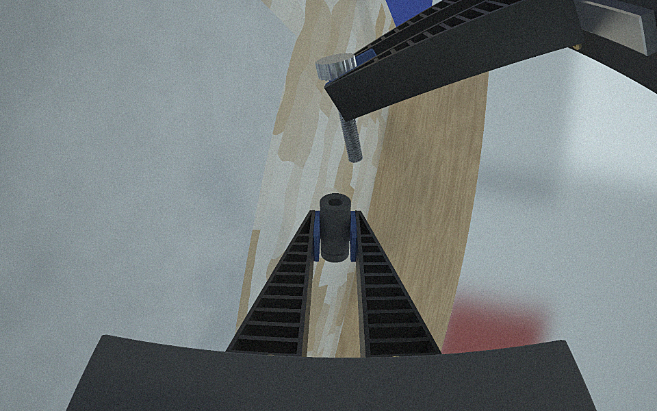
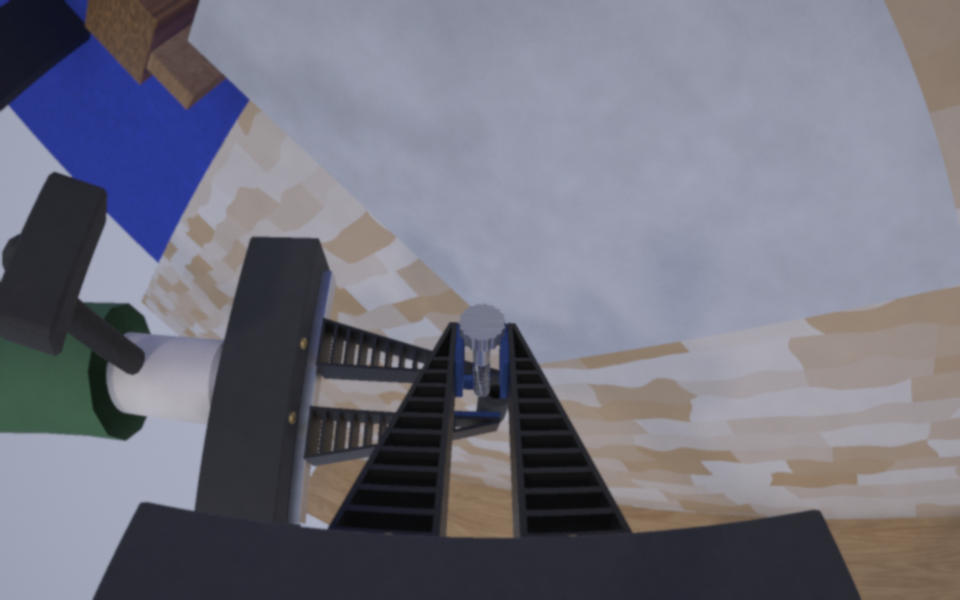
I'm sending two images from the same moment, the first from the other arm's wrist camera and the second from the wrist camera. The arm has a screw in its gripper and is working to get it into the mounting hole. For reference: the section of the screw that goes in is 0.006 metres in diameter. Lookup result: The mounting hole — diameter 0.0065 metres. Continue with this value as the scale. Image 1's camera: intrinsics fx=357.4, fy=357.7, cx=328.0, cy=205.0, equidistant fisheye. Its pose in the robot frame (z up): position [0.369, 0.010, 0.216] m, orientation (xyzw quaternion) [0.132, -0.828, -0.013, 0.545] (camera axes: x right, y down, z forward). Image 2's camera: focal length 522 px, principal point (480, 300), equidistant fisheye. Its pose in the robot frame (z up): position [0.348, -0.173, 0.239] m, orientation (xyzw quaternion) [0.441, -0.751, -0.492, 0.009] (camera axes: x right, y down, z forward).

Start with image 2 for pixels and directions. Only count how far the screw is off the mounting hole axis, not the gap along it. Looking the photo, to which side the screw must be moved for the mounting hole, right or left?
Right
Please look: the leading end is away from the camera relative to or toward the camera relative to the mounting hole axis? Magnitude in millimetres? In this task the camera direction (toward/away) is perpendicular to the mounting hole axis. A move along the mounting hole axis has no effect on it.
9.2 mm toward
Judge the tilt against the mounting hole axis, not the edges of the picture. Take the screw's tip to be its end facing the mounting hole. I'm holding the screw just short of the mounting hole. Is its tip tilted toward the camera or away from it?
Toward the camera.
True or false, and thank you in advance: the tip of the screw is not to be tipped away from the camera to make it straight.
False
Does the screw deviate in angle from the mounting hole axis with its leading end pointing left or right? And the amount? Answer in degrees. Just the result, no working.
5° right
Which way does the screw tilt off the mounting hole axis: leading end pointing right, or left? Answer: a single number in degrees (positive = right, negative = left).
5
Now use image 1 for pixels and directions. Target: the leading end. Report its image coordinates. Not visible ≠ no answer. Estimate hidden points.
(355, 159)
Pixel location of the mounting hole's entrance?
(335, 200)
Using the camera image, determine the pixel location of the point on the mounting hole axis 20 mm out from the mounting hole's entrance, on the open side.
(335, 161)
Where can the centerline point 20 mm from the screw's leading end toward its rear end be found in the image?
(346, 114)
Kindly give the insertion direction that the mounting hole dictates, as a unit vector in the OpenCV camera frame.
[0.00, 0.83, 0.56]
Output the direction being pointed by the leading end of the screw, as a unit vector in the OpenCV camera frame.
[0.21, 0.79, 0.58]
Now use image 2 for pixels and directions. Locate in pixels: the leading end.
(481, 390)
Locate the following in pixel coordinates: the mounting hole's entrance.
(495, 391)
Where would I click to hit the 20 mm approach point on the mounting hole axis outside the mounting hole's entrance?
(499, 375)
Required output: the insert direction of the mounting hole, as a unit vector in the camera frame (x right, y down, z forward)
[-0.04, 0.47, 0.88]
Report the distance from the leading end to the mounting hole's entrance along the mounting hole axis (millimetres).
24.7
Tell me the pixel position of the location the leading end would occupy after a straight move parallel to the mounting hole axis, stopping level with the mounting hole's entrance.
(478, 409)
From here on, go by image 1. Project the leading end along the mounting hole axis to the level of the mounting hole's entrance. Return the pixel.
(353, 209)
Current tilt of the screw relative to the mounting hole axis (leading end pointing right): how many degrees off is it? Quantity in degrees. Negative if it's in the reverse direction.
12
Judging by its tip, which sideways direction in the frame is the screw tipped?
Right
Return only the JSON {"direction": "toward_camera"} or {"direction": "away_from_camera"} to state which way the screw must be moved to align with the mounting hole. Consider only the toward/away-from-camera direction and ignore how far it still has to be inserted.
{"direction": "away_from_camera"}
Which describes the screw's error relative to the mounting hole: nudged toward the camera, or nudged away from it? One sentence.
It's nudged toward the camera.
